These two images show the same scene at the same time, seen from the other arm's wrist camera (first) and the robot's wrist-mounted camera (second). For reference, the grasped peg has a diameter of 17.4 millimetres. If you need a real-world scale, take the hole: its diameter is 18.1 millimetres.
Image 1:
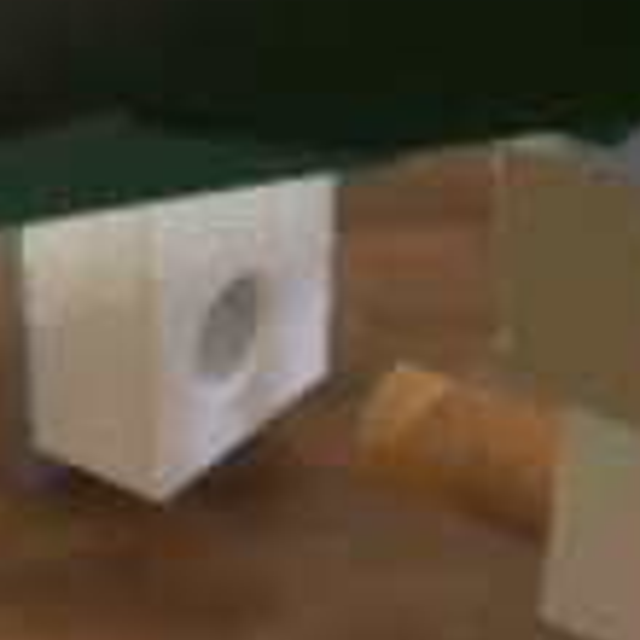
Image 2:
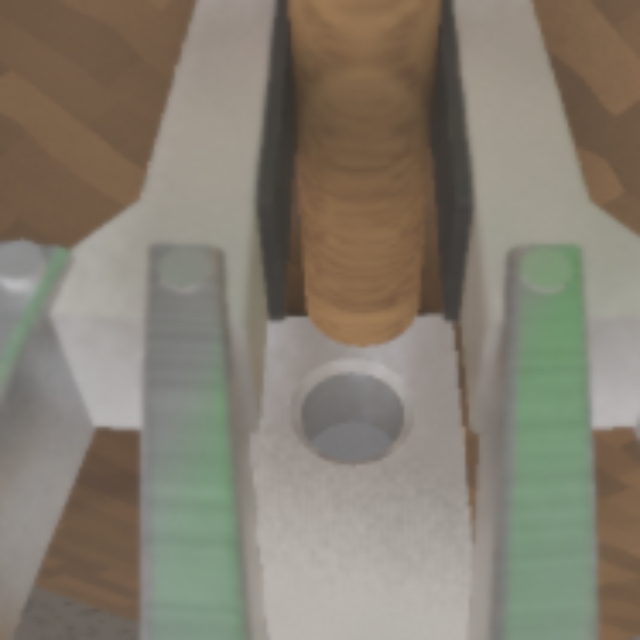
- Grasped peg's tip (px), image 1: [387, 420]
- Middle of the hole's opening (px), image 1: [235, 337]
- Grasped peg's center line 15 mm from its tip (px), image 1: [480, 455]
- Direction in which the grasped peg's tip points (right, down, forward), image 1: [-0.72, -0.34, 0.60]
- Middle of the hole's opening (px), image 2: [352, 410]
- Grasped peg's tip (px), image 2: [362, 300]
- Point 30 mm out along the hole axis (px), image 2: [351, 310]
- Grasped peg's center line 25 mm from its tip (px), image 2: [363, 190]
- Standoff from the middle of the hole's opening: 28.1 mm
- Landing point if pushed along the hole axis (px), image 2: [362, 394]
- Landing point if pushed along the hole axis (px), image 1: [228, 360]
